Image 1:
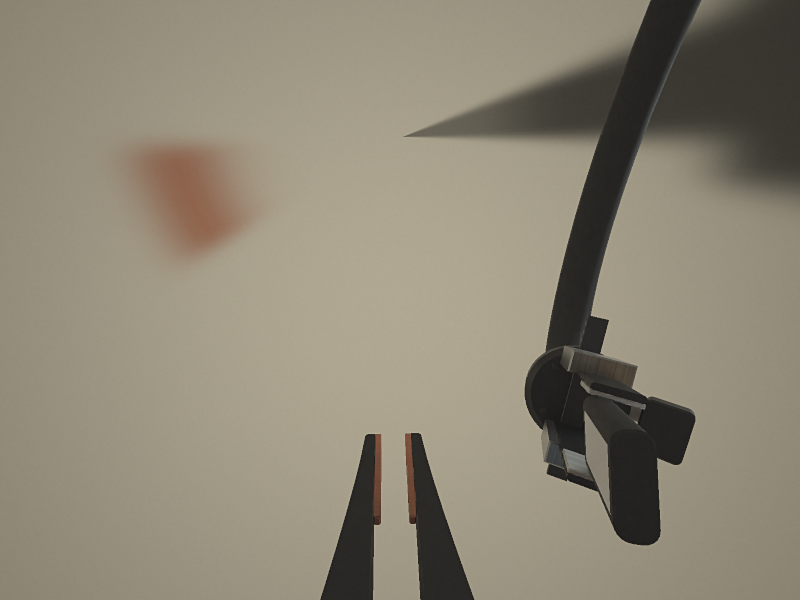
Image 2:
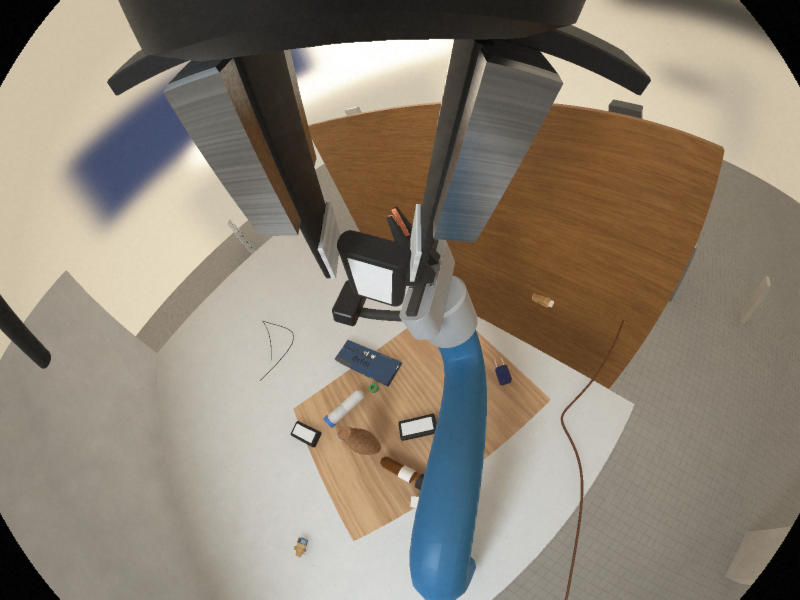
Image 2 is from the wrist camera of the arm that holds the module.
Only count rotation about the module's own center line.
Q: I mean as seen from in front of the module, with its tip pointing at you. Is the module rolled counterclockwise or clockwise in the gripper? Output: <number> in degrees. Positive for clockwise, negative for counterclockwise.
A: -15.4

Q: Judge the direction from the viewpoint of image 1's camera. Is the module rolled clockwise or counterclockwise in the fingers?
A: Counterclockwise

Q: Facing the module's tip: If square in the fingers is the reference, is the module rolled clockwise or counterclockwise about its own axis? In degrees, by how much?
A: 15.4 degrees counterclockwise

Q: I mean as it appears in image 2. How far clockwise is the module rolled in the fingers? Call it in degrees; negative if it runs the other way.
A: 15.4

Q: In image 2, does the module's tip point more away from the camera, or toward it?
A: Away
